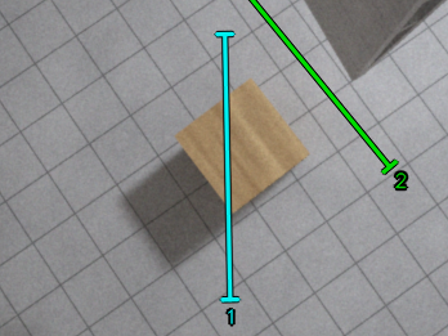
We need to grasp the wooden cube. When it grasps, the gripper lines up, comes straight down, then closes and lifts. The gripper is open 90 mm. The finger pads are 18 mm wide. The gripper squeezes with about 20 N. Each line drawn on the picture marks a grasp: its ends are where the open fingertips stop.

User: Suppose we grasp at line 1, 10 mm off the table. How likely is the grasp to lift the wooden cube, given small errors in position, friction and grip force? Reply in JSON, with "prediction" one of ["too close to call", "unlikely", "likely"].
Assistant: {"prediction": "likely"}
